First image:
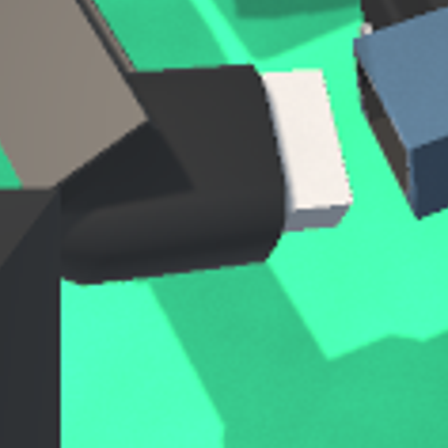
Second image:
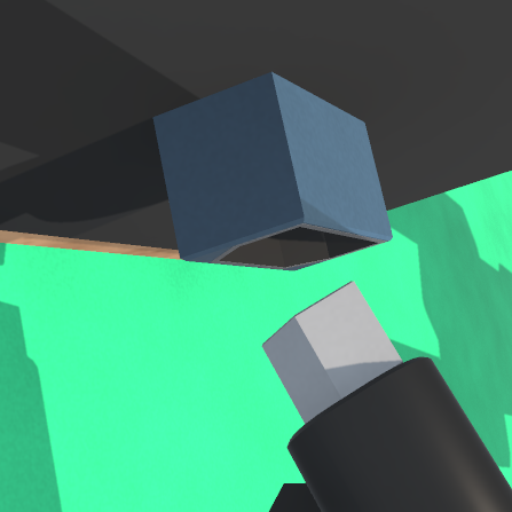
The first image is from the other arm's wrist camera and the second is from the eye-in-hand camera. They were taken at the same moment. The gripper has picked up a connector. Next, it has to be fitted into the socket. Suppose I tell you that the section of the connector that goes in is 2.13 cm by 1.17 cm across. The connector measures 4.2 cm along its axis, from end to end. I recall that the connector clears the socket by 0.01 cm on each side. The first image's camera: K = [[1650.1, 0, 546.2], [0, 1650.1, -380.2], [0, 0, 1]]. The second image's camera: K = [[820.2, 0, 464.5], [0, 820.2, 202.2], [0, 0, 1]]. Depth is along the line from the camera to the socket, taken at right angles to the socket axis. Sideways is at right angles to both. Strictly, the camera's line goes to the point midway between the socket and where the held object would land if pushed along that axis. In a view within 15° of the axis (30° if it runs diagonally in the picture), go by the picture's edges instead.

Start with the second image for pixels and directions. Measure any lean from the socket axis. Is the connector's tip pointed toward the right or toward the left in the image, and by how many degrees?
Toward the left, 17°

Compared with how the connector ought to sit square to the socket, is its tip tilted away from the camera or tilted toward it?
Away from the camera

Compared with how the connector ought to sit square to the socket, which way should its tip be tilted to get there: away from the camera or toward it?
Toward it

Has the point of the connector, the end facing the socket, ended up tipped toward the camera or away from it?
Away from it
